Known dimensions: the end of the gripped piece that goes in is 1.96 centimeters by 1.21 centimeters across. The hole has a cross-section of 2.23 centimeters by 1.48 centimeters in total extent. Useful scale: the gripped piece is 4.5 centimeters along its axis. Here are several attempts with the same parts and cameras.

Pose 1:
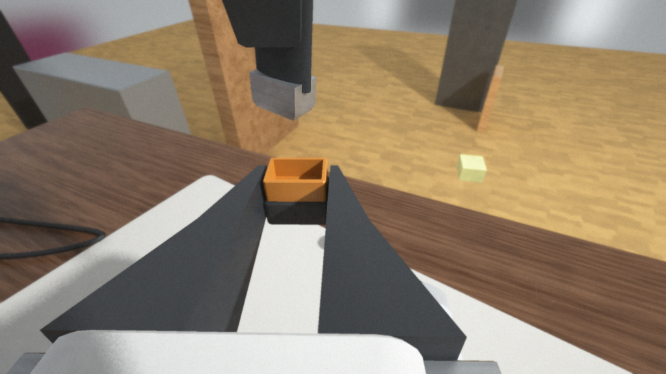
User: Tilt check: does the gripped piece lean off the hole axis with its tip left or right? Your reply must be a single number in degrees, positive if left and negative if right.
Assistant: +5
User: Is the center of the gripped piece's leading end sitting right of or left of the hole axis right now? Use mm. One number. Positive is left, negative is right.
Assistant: +2
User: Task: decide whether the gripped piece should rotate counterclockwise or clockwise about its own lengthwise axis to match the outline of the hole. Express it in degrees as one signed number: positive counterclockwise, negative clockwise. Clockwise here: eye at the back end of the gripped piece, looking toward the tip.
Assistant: +31

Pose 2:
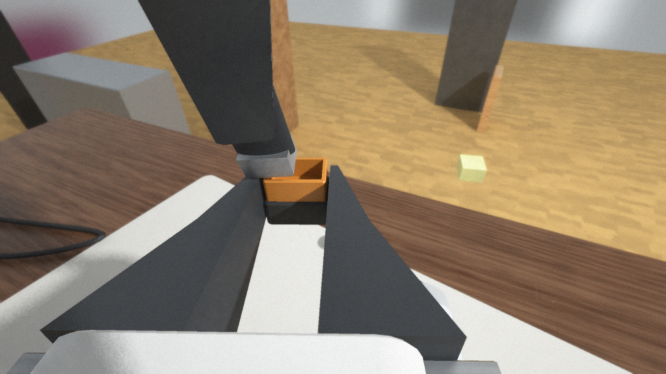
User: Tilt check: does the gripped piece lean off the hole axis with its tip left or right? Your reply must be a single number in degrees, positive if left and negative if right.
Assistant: -10
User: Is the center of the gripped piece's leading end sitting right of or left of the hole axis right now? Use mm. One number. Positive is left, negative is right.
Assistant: +9
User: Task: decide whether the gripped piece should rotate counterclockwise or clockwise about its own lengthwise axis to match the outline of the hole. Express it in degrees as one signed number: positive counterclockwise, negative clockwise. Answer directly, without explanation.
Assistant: +2

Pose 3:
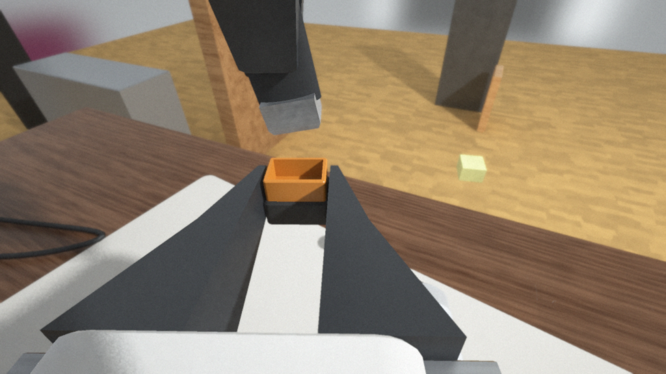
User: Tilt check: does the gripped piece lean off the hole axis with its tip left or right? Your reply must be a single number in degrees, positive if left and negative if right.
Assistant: -11
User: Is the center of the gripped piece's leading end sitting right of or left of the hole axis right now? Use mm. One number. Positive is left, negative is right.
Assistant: -2
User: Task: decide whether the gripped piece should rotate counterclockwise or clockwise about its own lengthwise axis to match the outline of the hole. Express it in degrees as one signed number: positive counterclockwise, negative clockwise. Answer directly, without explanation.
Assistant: 0

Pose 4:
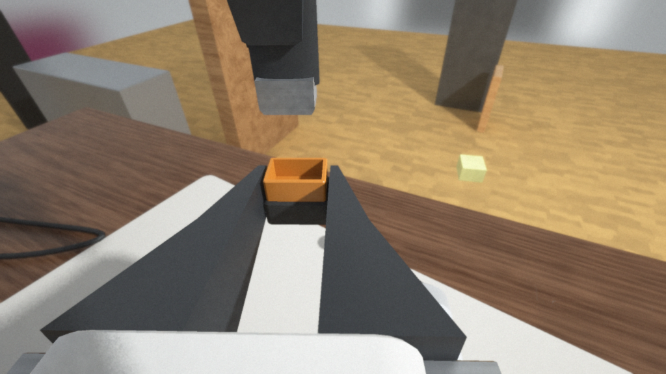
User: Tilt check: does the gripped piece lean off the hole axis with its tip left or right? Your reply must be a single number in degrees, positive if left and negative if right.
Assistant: 0
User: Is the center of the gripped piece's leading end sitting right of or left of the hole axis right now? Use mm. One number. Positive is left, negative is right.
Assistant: 0
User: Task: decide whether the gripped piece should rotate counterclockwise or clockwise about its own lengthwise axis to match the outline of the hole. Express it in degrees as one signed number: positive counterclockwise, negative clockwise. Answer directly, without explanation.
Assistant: 0

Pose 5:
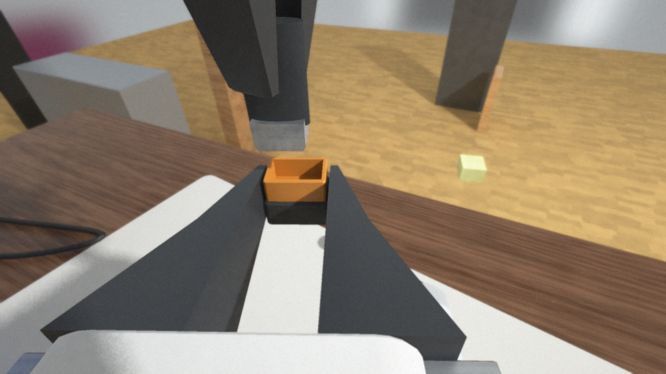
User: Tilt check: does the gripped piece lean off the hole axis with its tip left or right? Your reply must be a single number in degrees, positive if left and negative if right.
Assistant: -1
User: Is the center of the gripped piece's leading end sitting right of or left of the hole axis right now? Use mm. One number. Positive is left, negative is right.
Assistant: +4
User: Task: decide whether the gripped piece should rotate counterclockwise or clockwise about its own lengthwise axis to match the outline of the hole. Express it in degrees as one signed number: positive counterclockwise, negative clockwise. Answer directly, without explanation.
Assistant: 0

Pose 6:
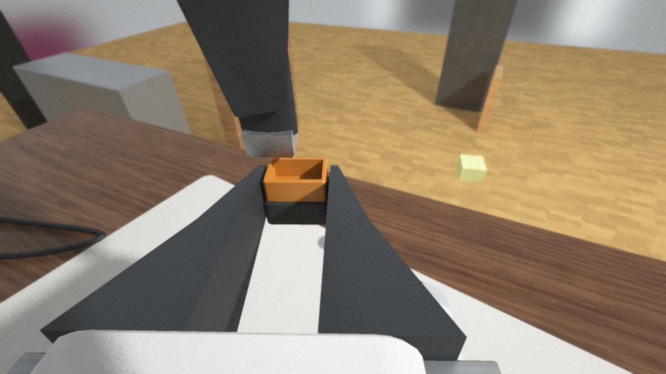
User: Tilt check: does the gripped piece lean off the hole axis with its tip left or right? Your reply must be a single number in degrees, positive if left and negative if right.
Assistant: -2
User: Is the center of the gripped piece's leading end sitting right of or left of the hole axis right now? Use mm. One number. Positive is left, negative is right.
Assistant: +8
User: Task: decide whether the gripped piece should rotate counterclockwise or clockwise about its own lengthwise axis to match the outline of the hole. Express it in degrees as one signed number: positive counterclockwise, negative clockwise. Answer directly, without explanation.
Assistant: +1

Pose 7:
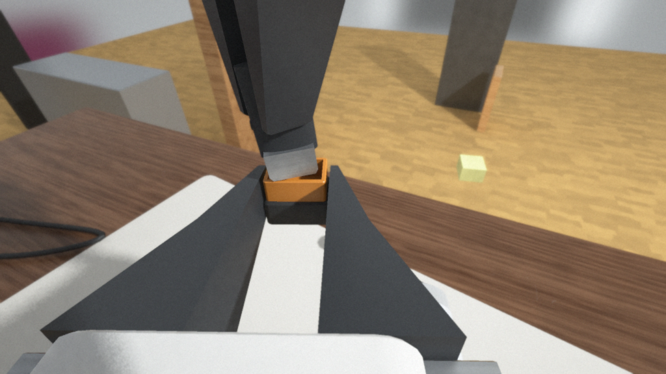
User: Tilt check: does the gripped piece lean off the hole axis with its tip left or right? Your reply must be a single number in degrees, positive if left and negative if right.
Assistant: -6
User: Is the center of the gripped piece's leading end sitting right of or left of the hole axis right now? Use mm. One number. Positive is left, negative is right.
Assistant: +1
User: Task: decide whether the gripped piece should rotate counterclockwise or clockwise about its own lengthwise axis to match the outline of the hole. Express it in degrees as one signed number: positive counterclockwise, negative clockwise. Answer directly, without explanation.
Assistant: -11

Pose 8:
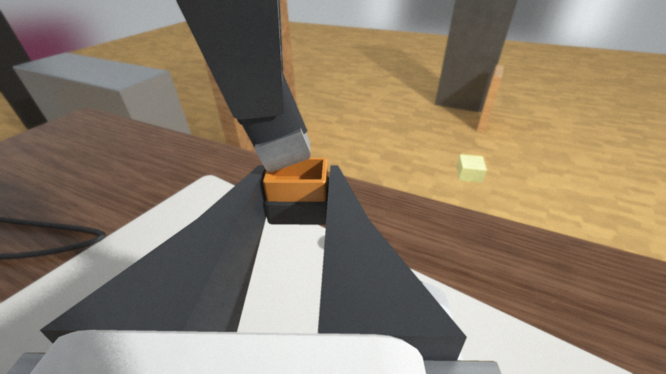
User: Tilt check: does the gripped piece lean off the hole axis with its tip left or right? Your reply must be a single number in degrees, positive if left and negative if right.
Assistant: -17
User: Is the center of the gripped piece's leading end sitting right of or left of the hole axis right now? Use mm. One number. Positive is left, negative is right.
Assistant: +2
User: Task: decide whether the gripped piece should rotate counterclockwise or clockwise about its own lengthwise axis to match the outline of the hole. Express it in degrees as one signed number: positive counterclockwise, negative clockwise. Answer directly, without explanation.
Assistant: -8
